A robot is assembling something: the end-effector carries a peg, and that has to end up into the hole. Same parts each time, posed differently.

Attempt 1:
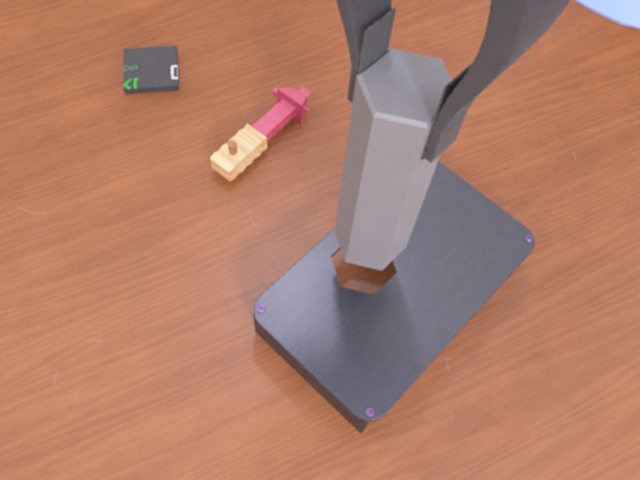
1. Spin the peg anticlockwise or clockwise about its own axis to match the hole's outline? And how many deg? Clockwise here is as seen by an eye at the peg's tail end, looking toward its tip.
0 deg
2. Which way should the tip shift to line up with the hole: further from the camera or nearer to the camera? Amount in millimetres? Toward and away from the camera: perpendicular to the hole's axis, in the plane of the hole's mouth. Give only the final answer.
0 mm
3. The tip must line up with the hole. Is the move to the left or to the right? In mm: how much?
0 mm
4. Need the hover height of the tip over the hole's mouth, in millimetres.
27

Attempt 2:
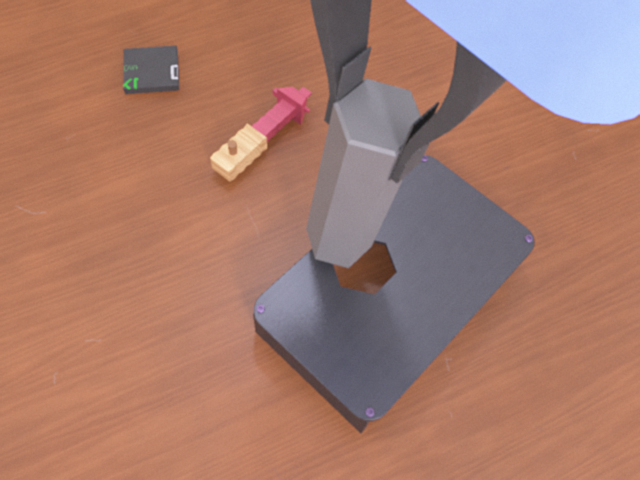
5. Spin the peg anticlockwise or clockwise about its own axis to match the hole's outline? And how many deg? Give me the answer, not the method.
0 deg
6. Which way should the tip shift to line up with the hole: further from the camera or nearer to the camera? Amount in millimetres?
9 mm nearer
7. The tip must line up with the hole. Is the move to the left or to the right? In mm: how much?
15 mm right
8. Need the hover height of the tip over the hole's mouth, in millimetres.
4

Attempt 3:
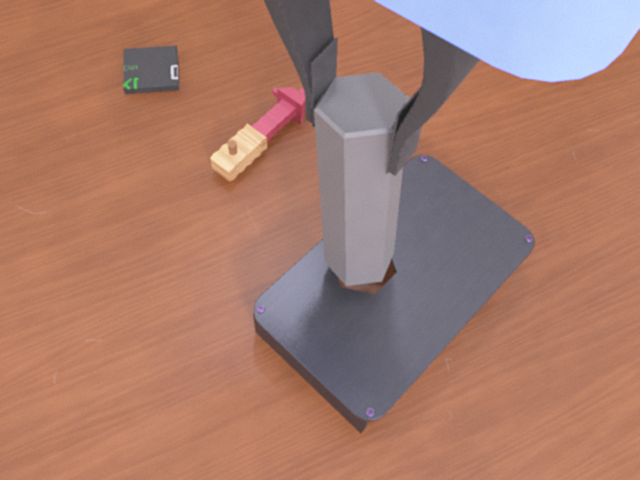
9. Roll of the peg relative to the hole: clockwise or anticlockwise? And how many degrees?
20 deg anticlockwise
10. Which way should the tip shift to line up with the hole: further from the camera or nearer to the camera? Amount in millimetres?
2 mm further
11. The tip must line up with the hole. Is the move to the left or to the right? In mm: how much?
3 mm right
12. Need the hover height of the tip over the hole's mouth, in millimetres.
9

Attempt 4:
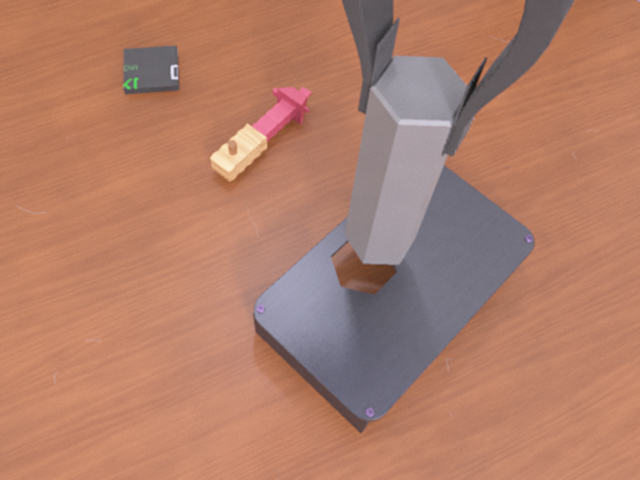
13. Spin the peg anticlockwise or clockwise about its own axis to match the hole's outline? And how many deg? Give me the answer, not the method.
13 deg clockwise
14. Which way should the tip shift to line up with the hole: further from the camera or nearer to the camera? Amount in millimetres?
6 mm nearer
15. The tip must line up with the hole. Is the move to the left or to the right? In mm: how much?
4 mm left
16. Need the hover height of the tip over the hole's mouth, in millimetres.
20

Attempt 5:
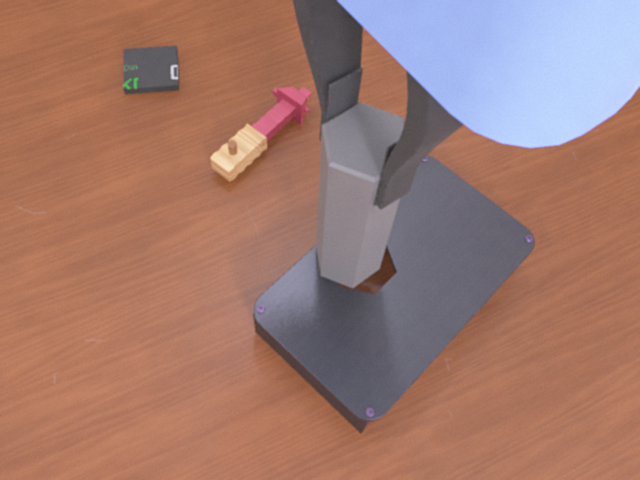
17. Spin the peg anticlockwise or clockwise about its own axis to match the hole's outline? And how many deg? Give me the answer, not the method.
9 deg anticlockwise
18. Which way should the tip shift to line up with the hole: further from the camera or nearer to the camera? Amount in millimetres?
1 mm nearer
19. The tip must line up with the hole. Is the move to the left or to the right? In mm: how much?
9 mm right
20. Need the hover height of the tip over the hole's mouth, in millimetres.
1

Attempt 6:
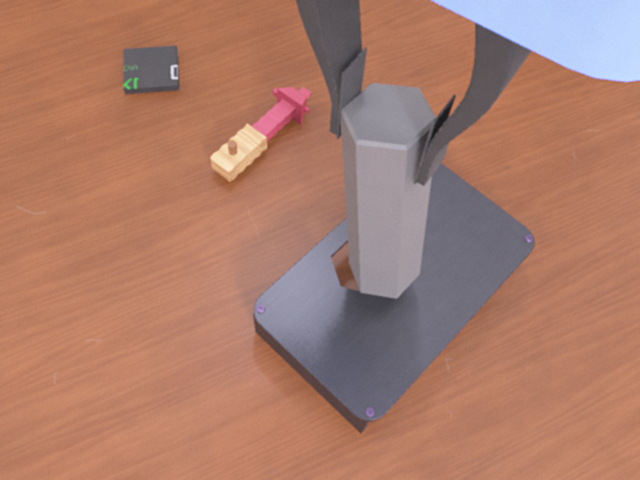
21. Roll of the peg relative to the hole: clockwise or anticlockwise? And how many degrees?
1 deg anticlockwise
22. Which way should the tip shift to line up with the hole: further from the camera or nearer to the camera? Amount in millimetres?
6 mm further
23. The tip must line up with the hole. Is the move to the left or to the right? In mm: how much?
10 mm left
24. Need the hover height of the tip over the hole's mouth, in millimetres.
11

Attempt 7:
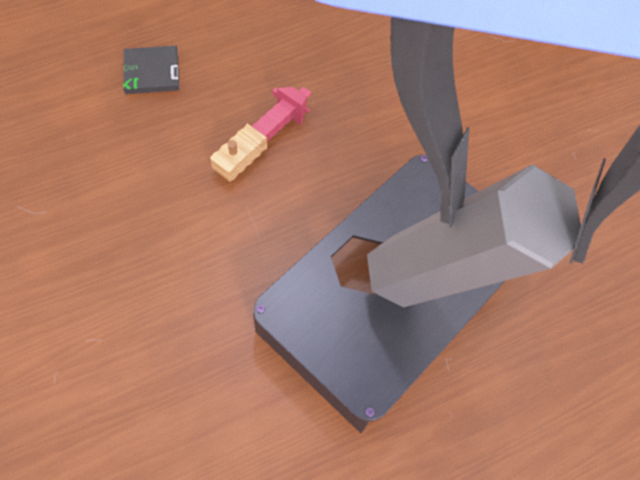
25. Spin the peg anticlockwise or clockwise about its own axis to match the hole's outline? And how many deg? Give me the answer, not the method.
7 deg anticlockwise
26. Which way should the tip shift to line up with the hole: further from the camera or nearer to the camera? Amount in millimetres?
7 mm further
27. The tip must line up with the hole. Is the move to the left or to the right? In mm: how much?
17 mm left
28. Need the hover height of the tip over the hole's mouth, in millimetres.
18

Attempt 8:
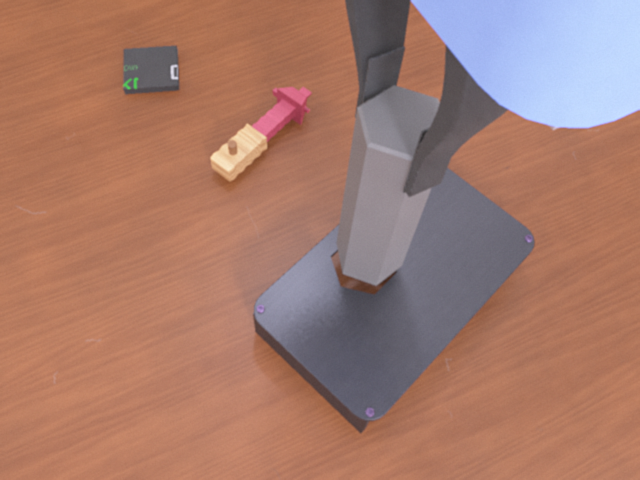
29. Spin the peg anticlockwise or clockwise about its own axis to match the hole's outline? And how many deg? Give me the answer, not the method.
7 deg anticlockwise
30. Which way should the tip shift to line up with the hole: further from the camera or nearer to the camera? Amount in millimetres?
2 mm nearer
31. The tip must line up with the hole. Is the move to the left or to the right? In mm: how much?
1 mm left
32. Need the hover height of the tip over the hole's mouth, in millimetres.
7
